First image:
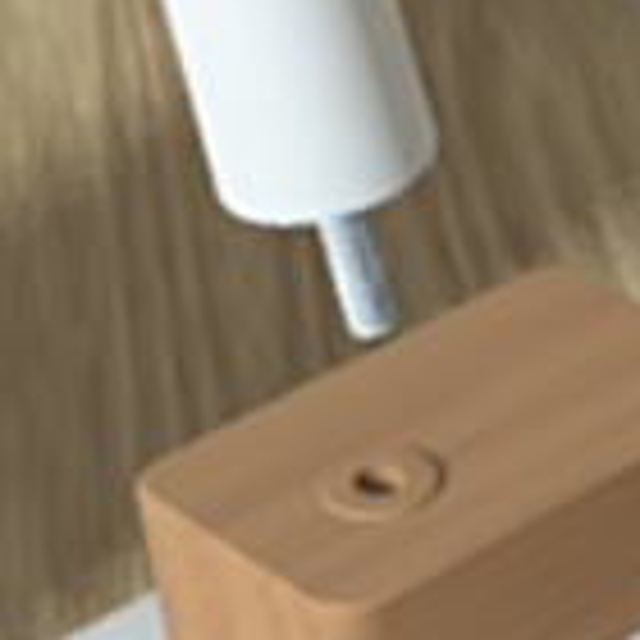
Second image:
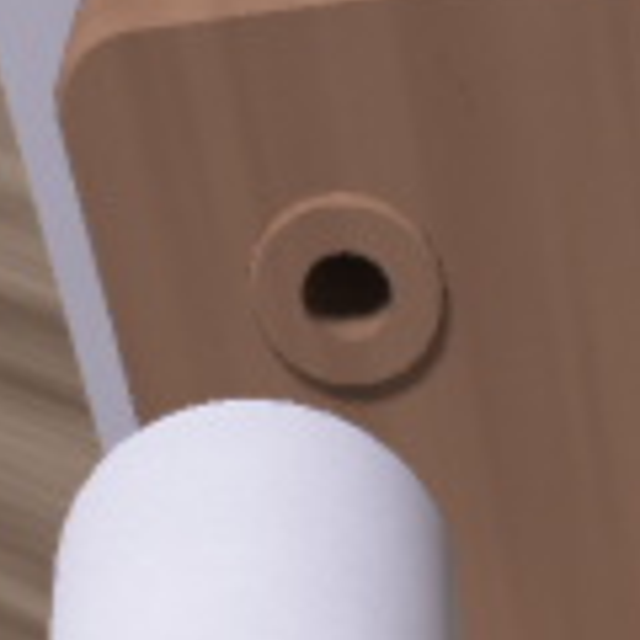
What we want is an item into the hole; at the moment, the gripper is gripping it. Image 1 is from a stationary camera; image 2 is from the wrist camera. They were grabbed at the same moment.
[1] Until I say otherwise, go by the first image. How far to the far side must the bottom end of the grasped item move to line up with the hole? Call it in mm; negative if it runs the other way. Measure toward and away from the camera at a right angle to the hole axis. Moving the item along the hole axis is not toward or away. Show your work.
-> The first image: tip at [374, 323], hole at [379, 480]
The second image: tip at [262, 462], hole at [347, 296]
Let g be the gap along the axis, d the offset away from the first image's camera, and s the offset to the right in the first image
s ≈ 2.1 mm
In the first image it looks 18.7 mm out along the axis: 0.84 g + 0.55 d = 18.7
In the second image it looks -4.5 mm across the axis (right is positive): 0.96 d - 0.29 s = -4.5
Solving: g = 24.9 mm, d = -4.1 mm
=> 4.1
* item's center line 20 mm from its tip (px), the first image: [332, 177]
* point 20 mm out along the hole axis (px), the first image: [360, 343]
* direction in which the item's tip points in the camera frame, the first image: [0.18, 0.75, 0.63]
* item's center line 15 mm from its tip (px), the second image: [260, 552]
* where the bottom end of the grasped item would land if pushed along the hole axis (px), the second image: [286, 296]
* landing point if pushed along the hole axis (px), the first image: [398, 495]
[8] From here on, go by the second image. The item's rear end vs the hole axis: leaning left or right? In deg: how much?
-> right, 3 degrees
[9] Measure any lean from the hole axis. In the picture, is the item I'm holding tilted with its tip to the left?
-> Yes
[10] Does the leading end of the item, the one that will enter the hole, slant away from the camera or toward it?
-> away
